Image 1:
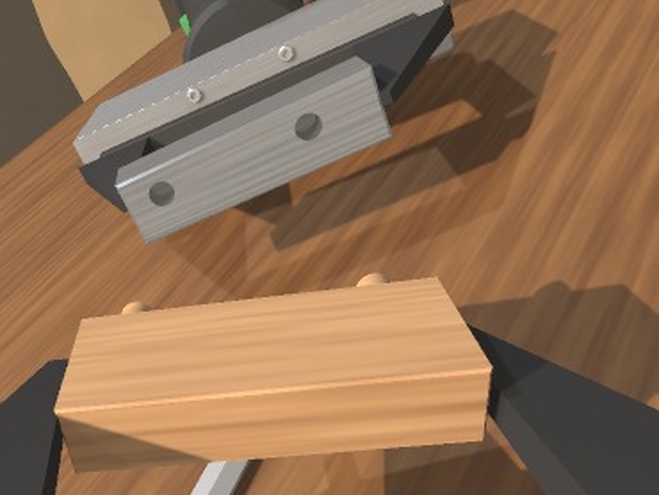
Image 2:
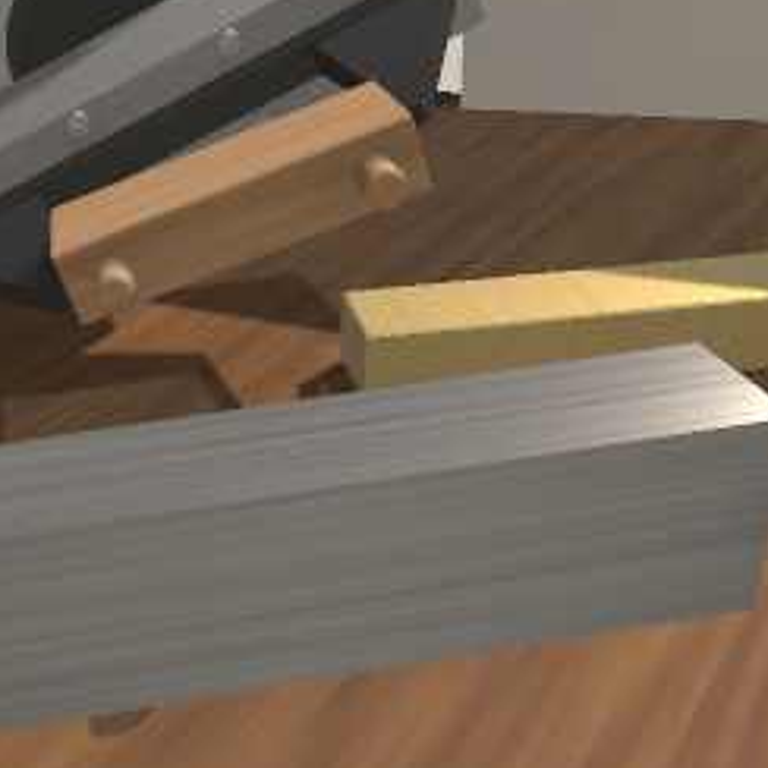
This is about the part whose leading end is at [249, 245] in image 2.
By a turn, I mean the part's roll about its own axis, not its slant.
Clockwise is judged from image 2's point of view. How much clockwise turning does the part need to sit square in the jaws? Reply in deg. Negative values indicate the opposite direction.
-5
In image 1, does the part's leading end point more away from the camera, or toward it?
Away
